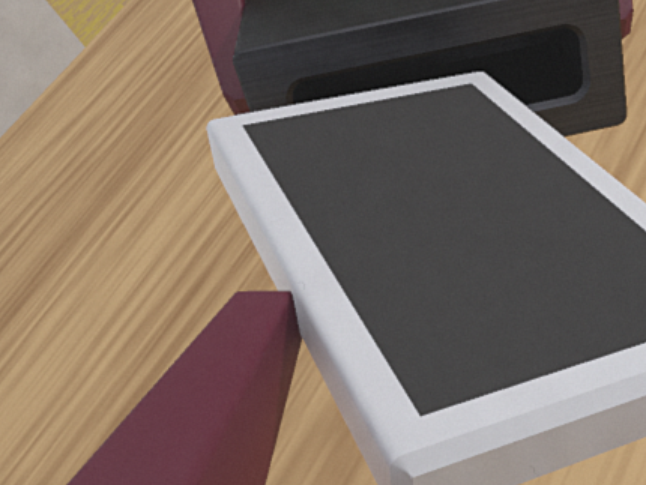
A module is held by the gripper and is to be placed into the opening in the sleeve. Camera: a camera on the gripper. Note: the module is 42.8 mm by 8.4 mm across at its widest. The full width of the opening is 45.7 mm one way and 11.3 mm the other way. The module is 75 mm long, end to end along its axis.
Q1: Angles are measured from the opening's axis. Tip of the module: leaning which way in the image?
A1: Left
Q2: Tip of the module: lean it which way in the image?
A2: Right
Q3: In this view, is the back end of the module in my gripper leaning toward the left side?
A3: No
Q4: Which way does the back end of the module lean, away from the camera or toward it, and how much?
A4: Away from the camera, 3 degrees.
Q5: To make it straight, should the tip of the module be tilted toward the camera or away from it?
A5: The tip should be tilted 3° away from the camera.
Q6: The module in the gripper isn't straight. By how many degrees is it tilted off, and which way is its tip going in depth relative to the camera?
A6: 3°, tip toward the camera
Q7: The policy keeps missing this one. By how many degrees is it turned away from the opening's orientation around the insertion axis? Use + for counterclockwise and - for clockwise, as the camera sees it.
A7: -8°
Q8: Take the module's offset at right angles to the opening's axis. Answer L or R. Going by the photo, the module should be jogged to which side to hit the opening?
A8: R
